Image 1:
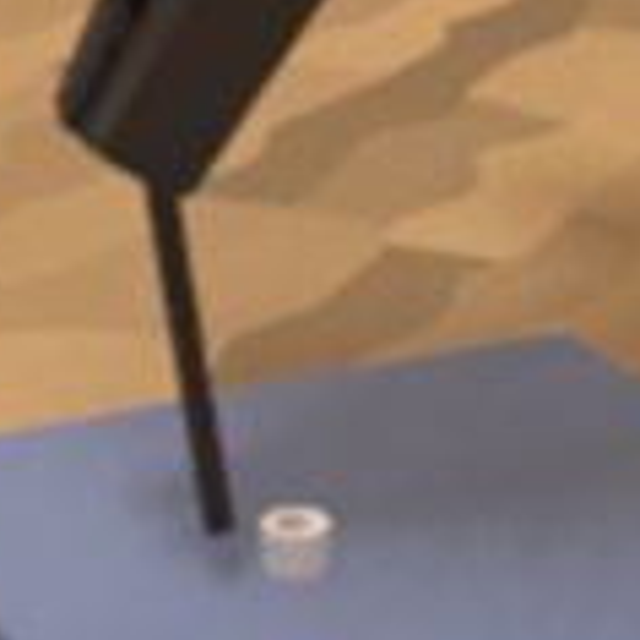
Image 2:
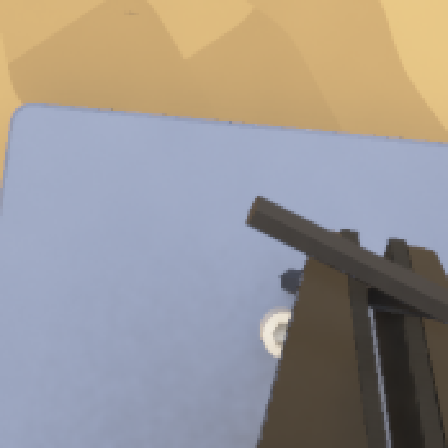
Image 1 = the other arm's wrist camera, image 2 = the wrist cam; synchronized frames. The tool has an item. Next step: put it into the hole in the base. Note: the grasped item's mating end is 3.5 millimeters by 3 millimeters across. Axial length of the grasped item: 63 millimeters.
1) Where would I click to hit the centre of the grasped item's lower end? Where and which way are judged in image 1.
(220, 530)

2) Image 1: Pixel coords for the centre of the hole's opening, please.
(295, 522)

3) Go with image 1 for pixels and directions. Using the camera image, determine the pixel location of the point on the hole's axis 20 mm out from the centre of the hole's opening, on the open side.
(294, 313)

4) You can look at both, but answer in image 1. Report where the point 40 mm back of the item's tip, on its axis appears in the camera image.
(142, 81)

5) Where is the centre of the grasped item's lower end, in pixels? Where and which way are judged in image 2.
(289, 281)

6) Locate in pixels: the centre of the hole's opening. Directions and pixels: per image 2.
(284, 335)

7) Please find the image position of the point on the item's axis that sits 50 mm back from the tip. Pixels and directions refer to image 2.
(400, 297)

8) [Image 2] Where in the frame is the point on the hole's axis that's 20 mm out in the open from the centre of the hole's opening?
(303, 363)

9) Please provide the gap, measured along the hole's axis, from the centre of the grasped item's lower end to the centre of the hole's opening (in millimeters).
0.7 mm

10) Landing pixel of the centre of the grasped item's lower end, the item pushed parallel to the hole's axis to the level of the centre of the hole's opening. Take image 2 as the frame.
(289, 280)

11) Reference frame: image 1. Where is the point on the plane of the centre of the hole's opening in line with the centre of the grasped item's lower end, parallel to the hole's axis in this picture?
(220, 537)

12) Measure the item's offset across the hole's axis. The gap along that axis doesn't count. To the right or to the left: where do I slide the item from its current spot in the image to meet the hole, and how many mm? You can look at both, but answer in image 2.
To the left, 0.8 mm

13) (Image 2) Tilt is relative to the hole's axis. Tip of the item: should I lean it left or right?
Right.

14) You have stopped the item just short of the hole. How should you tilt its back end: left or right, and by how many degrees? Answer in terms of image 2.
Left, 7°

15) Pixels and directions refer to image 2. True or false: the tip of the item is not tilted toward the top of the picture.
True

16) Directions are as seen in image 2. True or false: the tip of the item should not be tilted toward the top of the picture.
False

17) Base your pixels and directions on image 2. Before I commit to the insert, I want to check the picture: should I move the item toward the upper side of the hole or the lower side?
Move it toward the lower side in the picture.

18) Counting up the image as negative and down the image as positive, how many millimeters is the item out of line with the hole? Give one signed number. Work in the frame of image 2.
-7.7 mm

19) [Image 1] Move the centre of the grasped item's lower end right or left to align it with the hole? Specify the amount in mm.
Right, 7.1 mm

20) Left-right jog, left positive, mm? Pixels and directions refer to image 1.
-7.1 mm
